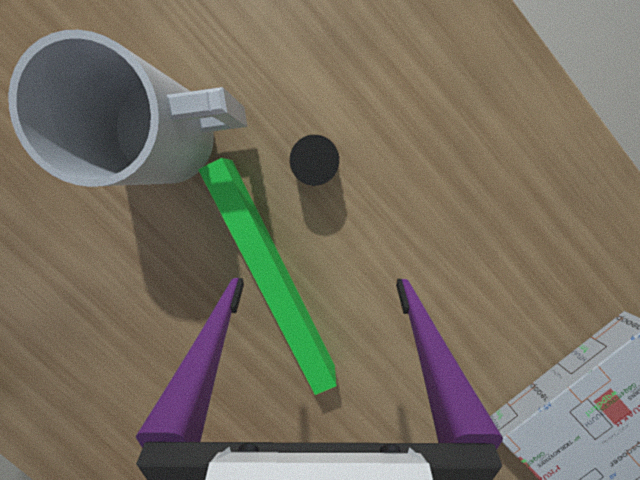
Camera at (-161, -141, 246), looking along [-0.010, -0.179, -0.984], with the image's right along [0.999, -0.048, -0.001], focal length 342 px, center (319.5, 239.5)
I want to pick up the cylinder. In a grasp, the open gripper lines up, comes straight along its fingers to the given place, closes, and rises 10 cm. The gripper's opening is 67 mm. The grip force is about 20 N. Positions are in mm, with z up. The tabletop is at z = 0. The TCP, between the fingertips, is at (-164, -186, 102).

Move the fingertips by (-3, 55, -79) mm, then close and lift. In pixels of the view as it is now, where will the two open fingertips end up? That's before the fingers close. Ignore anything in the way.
(258, 160) and (363, 161)

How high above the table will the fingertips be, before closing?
23 mm

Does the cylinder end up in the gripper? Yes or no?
Yes

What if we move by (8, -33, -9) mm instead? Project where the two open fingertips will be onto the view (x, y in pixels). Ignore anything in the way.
(270, 341) and (409, 341)

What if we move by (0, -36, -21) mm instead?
(258, 335) and (387, 336)

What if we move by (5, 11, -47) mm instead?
(268, 236) and (386, 237)

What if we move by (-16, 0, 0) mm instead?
(206, 281) and (358, 282)

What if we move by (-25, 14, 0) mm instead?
(183, 251) and (338, 252)

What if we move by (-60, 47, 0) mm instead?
(91, 179) and (251, 180)

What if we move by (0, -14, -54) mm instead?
(265, 276) and (376, 277)
